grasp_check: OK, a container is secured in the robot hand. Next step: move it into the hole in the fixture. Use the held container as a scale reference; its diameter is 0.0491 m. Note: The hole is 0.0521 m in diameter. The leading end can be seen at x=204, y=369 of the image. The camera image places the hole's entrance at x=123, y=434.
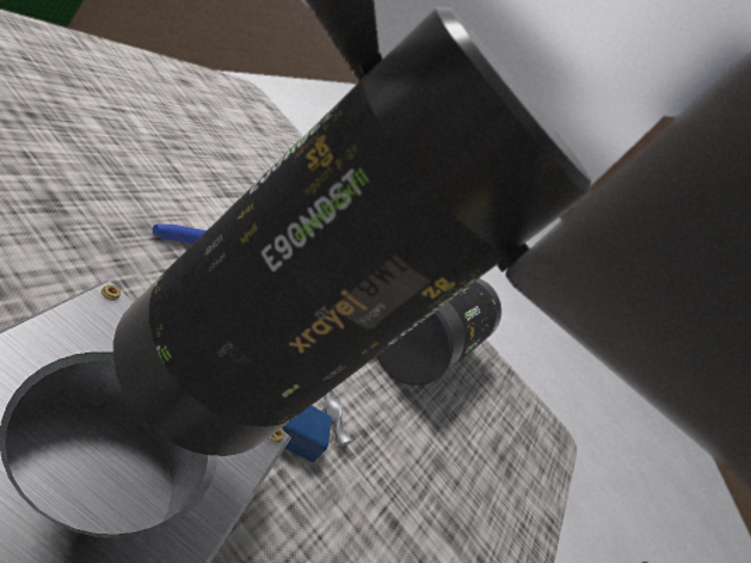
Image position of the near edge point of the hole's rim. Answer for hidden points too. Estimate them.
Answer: x=53, y=511
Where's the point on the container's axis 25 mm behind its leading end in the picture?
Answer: x=265, y=316
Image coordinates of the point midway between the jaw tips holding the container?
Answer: x=441, y=175
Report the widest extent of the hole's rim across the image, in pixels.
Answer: 203
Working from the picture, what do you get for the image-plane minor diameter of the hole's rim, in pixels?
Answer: 170
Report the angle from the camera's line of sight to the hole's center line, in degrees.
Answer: 40
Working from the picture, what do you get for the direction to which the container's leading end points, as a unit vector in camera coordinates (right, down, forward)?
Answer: [-0.74, 0.60, 0.29]
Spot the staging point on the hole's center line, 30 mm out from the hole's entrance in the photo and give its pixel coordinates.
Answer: x=181, y=366
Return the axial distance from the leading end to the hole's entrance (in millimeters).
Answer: 31.9
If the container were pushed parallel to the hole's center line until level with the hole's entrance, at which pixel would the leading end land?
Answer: x=141, y=439
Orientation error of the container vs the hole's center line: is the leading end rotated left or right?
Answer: Left
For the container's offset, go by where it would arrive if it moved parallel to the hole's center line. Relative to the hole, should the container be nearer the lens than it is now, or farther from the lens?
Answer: Nearer
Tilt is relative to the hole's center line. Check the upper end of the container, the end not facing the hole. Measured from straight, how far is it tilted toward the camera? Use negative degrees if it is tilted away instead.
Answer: 2°
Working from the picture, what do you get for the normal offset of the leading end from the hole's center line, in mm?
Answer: 5.1
